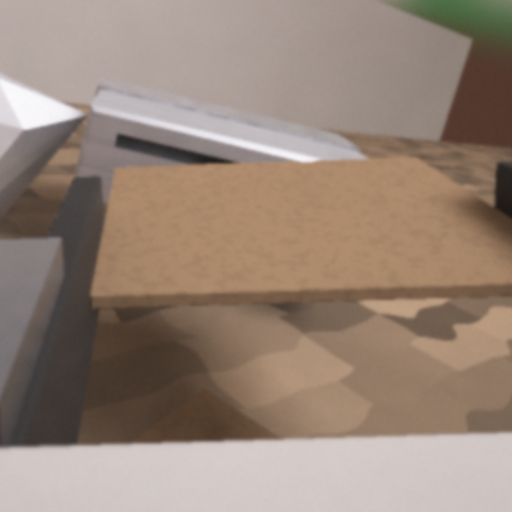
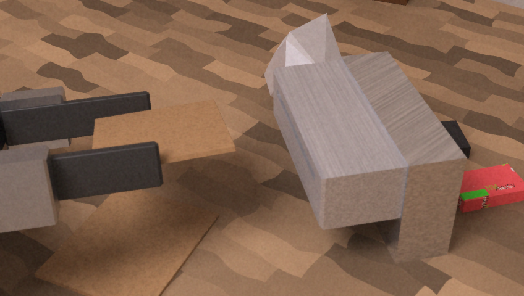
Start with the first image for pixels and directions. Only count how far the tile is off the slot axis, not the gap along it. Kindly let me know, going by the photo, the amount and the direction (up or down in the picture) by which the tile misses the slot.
Up, 8.9 mm

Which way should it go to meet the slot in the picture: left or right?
Left

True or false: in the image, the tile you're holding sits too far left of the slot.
False

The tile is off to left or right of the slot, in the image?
Right

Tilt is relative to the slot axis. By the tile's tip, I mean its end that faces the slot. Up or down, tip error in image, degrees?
Up 3°

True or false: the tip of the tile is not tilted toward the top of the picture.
False

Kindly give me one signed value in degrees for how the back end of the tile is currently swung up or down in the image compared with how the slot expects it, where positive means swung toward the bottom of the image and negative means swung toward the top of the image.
+3°

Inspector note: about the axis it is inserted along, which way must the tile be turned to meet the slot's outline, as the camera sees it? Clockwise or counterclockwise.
clockwise

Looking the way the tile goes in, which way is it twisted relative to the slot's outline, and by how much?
Counterclockwise, 16°
